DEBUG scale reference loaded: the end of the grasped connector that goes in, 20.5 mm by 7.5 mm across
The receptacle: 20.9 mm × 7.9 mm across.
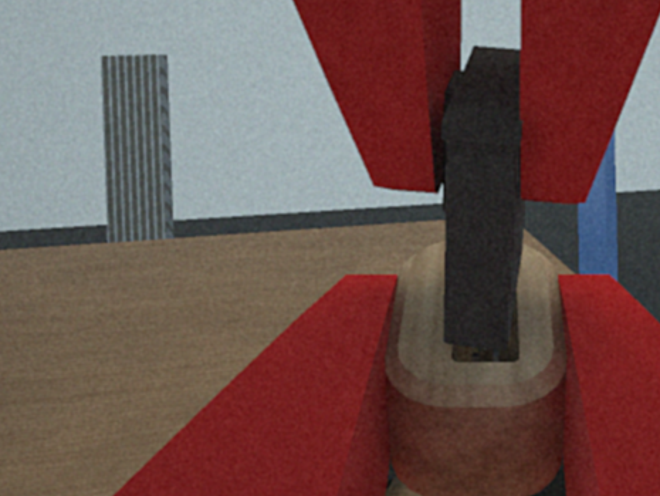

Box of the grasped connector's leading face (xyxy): [441, 243, 523, 353]
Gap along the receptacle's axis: 1.7 mm
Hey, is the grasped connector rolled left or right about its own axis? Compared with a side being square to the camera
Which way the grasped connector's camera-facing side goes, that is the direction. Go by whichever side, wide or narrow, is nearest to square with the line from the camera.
Left
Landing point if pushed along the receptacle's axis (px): (486, 304)
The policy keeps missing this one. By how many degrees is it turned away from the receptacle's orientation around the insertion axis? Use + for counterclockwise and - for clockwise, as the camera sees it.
-7°
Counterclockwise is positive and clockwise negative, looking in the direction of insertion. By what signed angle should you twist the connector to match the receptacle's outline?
+7°
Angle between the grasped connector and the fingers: 2°
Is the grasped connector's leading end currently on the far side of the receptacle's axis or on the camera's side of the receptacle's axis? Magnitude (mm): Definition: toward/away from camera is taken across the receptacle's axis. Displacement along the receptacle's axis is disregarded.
0.1 mm to the camera's side
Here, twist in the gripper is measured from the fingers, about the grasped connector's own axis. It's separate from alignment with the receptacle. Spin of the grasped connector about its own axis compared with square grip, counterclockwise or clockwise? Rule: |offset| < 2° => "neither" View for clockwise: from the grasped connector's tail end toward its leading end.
neither
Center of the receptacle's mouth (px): (486, 303)
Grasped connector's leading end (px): (486, 293)
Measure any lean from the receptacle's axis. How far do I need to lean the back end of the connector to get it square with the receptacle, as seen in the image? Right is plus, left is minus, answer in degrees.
-2°
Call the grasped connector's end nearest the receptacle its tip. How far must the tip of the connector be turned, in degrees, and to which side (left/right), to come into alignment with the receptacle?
2 degrees, right
